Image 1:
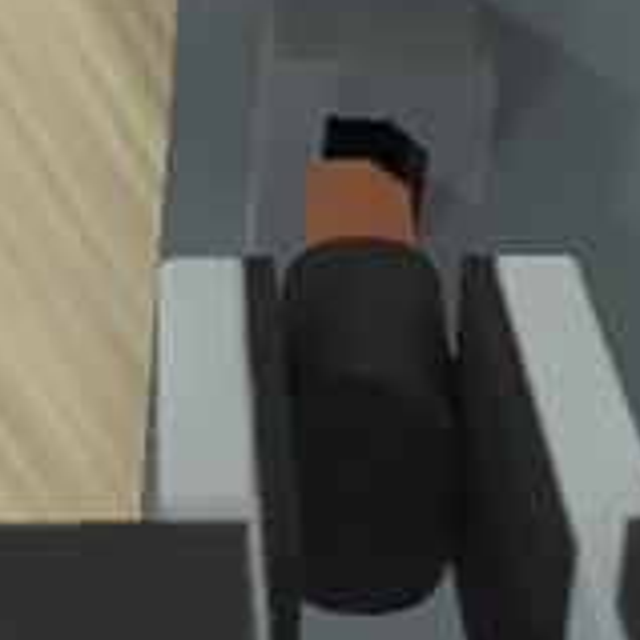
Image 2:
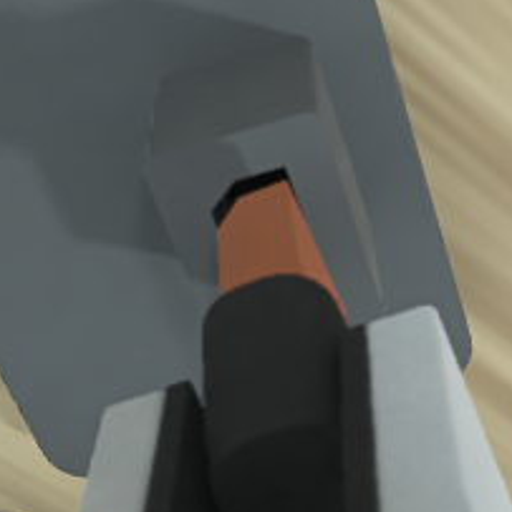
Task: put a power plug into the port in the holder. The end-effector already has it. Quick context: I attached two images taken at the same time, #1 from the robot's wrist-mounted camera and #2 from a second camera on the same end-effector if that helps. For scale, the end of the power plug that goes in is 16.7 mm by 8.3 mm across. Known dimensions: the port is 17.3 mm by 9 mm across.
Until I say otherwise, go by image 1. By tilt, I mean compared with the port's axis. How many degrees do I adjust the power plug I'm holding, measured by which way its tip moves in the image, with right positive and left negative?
-2°

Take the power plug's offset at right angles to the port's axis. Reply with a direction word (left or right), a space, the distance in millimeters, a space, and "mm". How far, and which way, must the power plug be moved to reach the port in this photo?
right 1.4 mm

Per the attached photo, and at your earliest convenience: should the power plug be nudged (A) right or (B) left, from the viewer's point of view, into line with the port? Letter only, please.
A

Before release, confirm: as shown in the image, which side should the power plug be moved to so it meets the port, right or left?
Right

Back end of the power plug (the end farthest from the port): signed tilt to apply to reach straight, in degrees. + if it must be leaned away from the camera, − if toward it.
3°

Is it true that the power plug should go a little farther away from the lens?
No

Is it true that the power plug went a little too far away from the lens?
Yes

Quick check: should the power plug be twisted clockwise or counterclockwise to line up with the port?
clockwise
